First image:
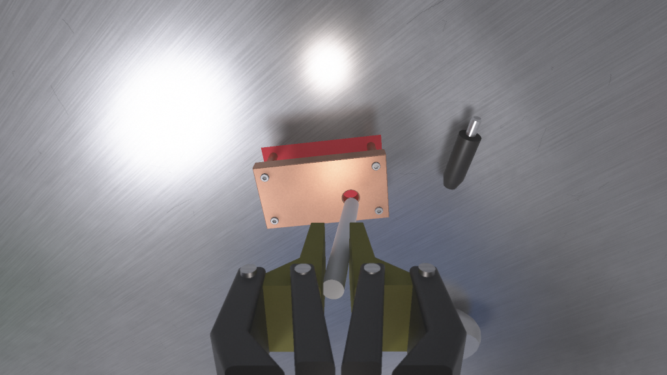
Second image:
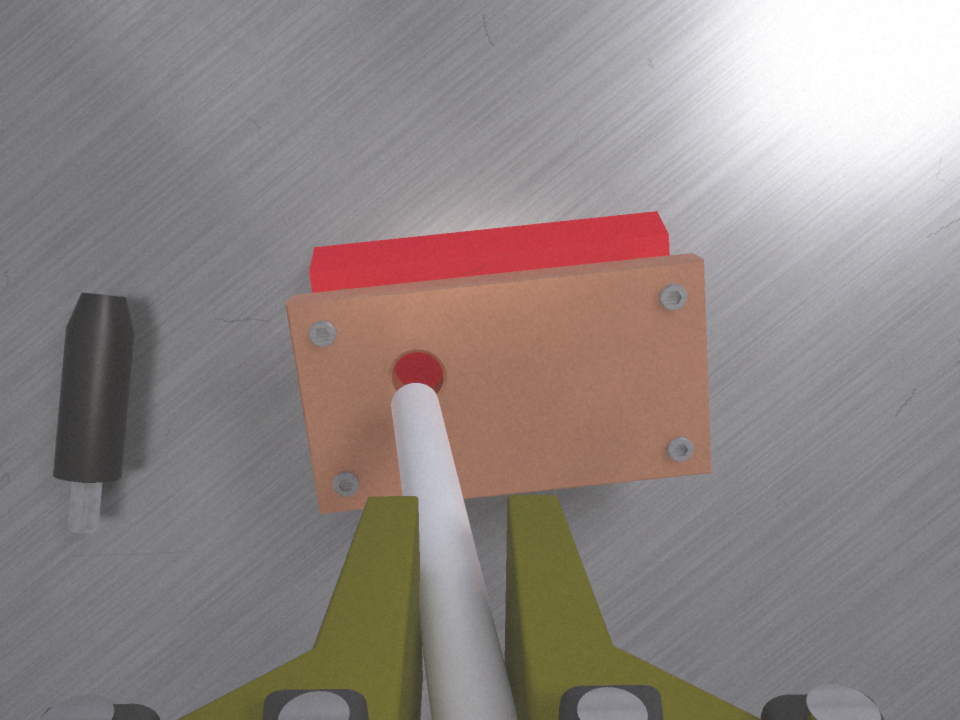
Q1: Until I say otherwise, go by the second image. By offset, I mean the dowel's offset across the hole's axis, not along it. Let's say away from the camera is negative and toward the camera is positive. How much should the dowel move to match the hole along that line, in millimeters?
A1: +1.4 mm

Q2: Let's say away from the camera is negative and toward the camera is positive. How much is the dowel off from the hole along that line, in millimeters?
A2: -1.4 mm

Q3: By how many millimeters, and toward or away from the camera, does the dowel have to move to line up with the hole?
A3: 1.4 mm toward the camera.

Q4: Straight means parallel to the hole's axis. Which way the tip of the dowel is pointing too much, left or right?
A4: It points too much to the left.

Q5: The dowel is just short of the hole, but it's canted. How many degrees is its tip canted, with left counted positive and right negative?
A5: +9°

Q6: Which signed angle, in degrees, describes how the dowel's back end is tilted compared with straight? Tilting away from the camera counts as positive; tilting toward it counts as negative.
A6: +6°
